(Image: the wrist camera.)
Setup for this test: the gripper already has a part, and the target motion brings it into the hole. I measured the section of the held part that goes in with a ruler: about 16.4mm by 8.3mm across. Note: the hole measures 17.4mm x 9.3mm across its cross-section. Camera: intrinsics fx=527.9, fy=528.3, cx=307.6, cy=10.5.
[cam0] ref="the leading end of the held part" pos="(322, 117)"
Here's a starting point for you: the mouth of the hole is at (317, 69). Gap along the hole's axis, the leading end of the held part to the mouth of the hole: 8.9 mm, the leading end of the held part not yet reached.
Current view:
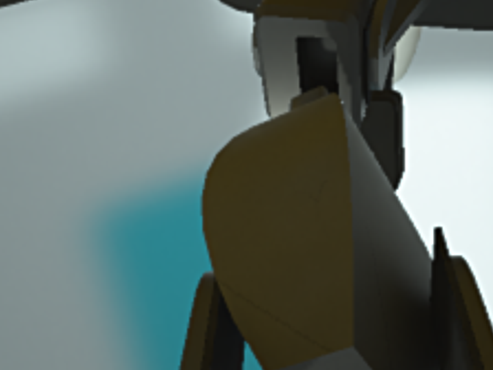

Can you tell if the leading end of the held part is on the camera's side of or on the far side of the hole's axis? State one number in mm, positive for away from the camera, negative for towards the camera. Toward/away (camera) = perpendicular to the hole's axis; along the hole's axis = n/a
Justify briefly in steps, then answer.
Tip at (322, 117), hole at (317, 69)
Gap along the axis ≈ 8.9 mm
Pushed straight in, it lands at (332, 92)
Its miss has a component of 15.6 px away from the camera
Scale that way ≈ 3.43 px/mm
Offset = 15.6 / 3.43 = 4.5 mm
Answer: 4.5

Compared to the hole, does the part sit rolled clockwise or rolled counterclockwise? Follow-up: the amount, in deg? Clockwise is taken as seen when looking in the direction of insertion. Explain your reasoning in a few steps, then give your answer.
Across its tip, its midline runs from (306, 124) to (339, 111)
Matched to the hole, that would run from (304, 119) to (341, 116)
So it's rolled about 23° counterclockwise
Answer: 23° counterclockwise

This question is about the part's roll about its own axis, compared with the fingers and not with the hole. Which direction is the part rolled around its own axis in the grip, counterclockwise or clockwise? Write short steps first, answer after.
Across its tip, its midline runs from (306, 124) to (339, 111)
Square in the fingers, that would run from (304, 119) to (341, 116)
So it's rolled about 23° counterclockwise
Answer: counterclockwise

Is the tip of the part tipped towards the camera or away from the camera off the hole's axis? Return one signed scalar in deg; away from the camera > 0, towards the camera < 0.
7

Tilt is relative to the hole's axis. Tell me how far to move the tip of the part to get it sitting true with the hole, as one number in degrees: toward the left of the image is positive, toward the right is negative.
-15°

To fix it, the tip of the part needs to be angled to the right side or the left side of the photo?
It needs to be angled to the right side.

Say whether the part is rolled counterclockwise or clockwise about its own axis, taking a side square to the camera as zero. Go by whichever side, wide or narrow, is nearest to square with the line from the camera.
counterclockwise
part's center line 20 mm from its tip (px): (328, 189)
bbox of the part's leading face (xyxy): [289, 84, 354, 148]
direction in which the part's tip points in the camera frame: [-0.02, -0.47, 0.88]
